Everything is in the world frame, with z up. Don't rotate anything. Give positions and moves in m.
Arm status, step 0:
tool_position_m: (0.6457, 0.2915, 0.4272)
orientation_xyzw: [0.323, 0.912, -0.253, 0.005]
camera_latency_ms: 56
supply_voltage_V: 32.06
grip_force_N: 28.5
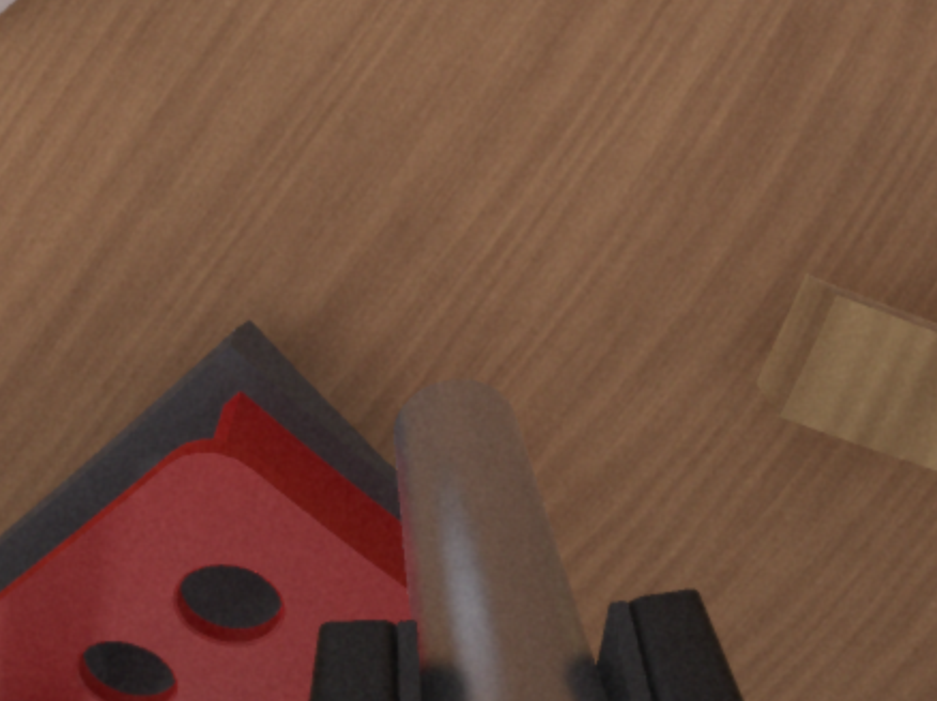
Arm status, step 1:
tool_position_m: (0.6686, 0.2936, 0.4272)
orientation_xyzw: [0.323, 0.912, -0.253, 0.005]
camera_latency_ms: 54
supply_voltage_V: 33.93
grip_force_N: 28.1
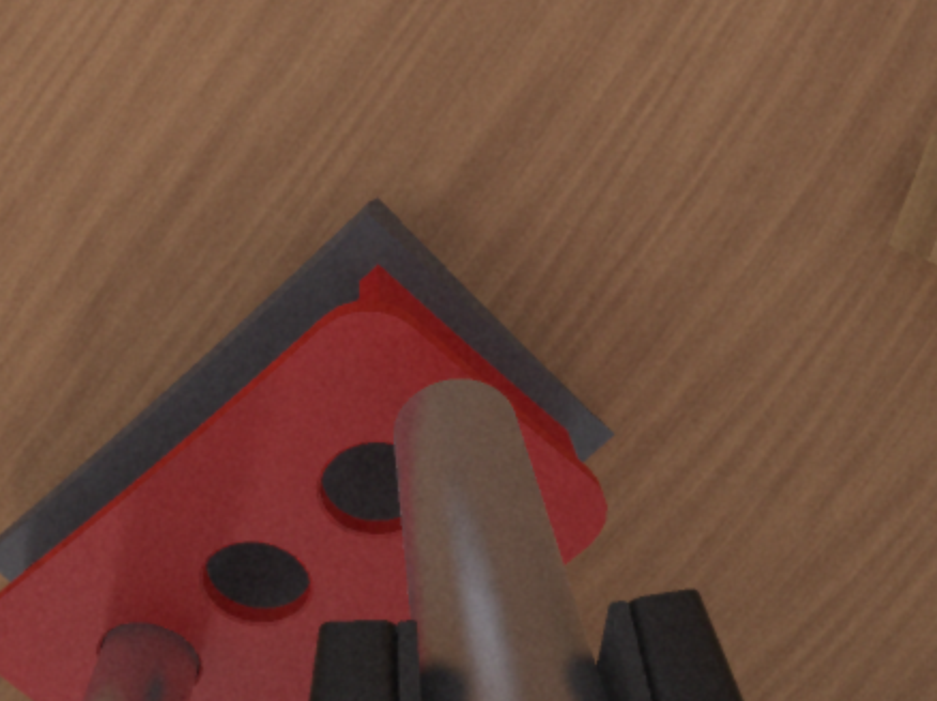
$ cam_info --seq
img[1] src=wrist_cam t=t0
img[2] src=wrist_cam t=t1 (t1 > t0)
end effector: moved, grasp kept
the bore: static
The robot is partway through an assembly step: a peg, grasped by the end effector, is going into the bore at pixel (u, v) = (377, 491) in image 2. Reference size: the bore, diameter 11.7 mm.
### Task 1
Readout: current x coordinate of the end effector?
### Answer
0.6686
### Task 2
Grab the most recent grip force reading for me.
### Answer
28.1 N
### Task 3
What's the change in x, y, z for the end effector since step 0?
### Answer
(0.0229, 0.0021, 0.0000)
